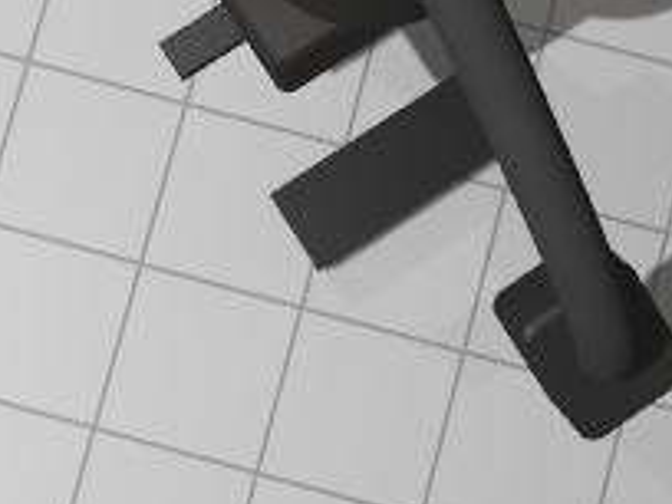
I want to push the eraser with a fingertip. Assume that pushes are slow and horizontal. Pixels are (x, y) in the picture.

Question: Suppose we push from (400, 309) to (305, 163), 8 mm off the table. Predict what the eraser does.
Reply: It slides, and turns clockwise by about 45° (seen from above).
